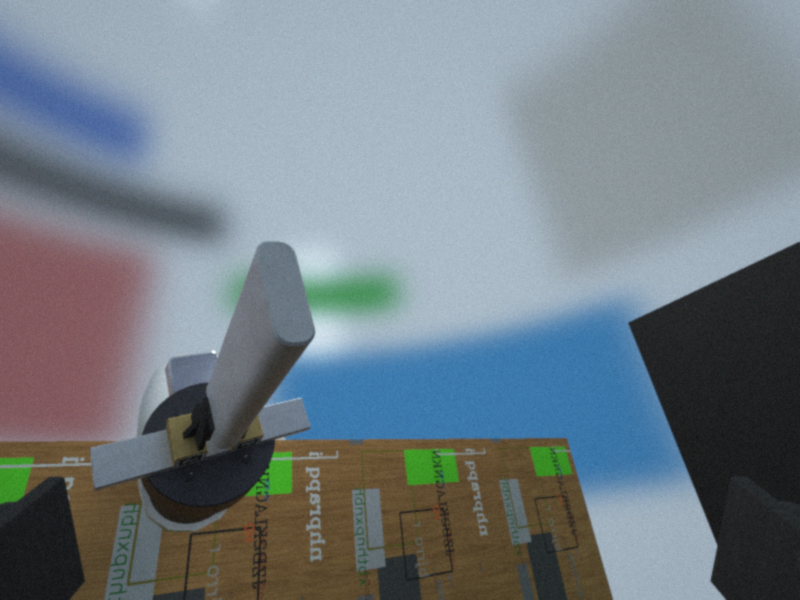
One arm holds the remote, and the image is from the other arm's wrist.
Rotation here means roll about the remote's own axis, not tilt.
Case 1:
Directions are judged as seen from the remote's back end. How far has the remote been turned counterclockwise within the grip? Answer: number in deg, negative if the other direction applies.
+4
